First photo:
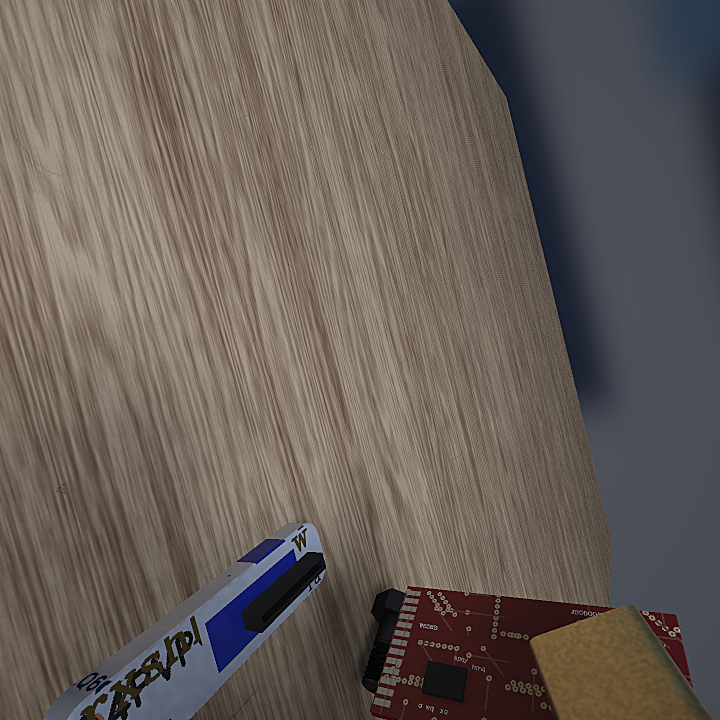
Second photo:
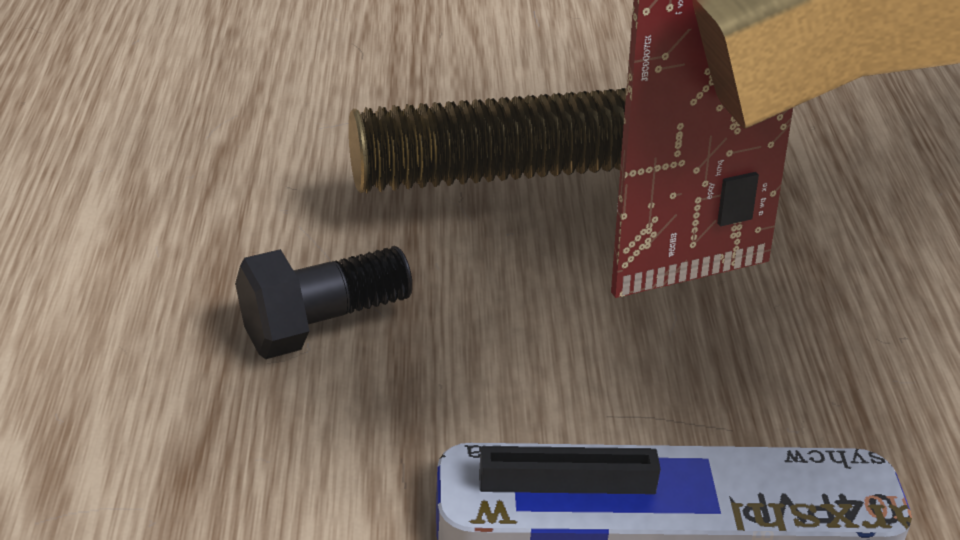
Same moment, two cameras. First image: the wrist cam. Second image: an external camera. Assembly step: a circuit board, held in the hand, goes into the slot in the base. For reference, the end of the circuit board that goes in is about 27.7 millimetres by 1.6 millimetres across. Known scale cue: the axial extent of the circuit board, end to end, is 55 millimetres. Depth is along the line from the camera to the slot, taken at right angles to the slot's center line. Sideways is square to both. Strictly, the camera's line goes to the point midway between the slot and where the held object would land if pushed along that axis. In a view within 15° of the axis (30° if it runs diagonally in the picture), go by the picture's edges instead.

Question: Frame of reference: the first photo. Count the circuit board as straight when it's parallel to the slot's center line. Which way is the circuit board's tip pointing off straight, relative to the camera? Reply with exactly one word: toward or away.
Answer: toward

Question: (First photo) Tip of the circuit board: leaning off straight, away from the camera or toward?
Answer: Toward

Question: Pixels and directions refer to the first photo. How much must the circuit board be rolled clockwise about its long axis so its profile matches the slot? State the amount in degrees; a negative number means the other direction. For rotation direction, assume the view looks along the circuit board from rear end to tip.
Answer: 20

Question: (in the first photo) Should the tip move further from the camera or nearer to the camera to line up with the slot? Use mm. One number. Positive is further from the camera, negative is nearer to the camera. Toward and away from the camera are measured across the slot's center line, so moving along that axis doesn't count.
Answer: 12.1

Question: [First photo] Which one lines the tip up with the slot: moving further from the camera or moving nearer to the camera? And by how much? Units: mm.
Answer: Further, 12.1 mm
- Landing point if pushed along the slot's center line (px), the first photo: [259, 622]
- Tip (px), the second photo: [691, 277]
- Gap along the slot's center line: 41.1 mm

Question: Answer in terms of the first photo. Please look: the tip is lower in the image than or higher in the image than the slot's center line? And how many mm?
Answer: Lower, 9.4 mm
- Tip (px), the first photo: [391, 643]
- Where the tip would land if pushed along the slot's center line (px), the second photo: [656, 459]
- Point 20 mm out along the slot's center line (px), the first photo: [349, 594]
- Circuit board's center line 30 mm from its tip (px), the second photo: [711, 109]
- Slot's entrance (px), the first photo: [294, 588]
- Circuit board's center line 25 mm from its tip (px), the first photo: [506, 664]
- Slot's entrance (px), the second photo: [570, 458]

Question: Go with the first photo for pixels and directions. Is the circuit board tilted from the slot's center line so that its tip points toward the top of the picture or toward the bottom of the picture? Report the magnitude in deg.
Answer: Up, 1°
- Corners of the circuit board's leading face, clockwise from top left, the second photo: [610, 293], [763, 257], [769, 262], [615, 299]

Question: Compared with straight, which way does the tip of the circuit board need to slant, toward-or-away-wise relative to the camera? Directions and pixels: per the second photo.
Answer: Away from the camera
